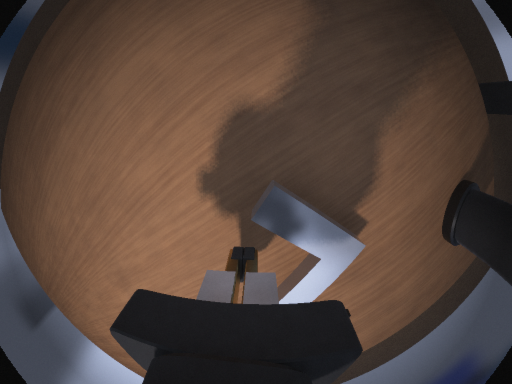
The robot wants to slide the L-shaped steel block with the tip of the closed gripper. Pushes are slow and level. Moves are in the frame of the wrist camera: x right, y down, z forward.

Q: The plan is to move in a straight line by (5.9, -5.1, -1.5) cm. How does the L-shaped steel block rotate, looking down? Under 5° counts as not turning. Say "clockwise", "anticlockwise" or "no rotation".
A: clockwise

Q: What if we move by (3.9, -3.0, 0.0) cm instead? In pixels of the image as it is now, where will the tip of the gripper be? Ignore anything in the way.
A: (295, 222)

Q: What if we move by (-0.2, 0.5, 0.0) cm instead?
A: (242, 265)

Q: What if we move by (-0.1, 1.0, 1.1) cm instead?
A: (244, 265)
